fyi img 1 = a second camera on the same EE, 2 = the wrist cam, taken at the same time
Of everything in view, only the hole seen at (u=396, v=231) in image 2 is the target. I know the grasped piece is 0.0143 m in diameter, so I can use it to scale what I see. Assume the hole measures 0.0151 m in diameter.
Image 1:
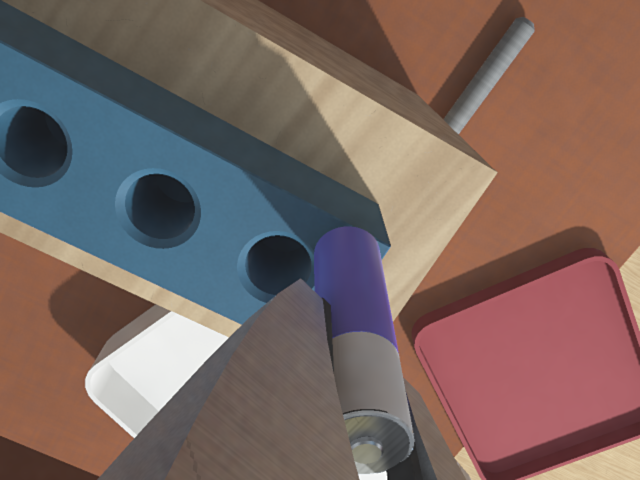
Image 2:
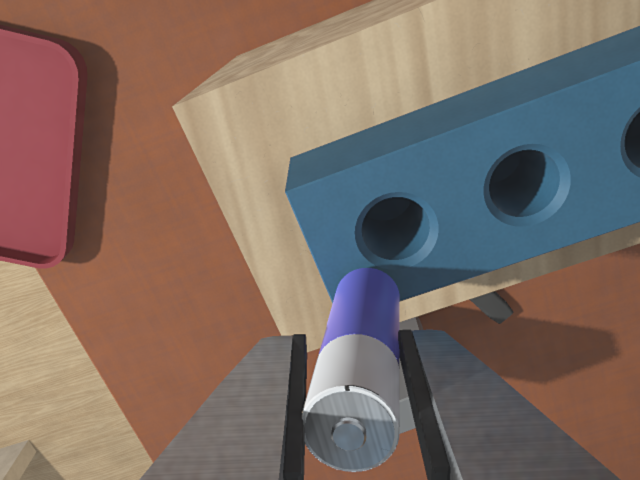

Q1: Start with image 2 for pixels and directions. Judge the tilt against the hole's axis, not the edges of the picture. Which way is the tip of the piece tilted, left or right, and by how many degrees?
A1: Right, 6 degrees

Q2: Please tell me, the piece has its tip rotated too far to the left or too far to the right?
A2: Too far to the right.

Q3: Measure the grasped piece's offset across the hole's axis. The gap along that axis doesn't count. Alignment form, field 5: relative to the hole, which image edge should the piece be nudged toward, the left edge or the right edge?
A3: Right edge

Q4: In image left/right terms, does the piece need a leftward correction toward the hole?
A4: No

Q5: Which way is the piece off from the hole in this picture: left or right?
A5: left

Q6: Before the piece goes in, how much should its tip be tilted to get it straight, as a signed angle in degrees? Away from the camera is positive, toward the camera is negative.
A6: -8°

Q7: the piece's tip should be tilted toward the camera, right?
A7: yes

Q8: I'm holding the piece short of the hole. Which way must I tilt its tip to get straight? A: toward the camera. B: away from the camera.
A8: A

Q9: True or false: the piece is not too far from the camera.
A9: False
